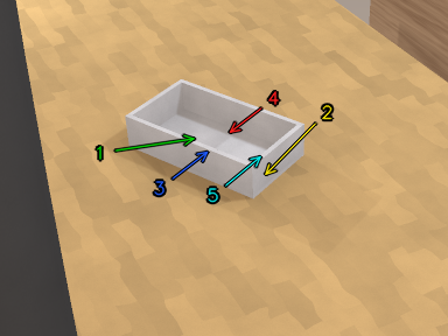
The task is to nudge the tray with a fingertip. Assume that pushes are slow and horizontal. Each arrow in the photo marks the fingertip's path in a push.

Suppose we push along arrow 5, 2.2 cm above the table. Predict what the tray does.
It slides, and turns counterclockwise by about 20° (seen from above).

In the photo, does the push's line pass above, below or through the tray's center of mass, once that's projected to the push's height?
Below it

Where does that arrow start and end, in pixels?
From (225, 185) to (260, 157)
